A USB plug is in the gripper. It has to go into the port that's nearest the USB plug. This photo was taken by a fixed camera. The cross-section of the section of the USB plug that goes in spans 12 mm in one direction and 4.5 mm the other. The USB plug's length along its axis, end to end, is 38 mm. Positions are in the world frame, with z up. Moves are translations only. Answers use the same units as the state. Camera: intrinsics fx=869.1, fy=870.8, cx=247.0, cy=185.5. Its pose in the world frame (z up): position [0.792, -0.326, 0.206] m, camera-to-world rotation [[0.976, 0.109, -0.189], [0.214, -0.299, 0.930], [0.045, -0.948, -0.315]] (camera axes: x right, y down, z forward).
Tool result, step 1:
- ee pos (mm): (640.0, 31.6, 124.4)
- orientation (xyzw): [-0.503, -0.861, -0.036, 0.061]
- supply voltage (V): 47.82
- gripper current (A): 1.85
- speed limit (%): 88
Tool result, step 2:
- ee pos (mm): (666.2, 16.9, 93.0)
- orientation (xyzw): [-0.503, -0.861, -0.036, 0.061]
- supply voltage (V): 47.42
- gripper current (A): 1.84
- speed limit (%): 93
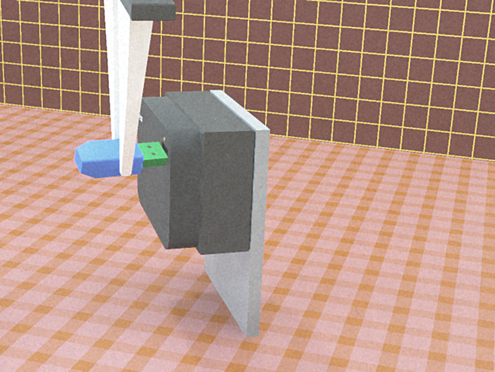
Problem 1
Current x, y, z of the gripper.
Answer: (666.2, 16.9, 93.0)

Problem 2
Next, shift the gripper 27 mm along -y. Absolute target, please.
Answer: (666.2, -10.1, 93.0)
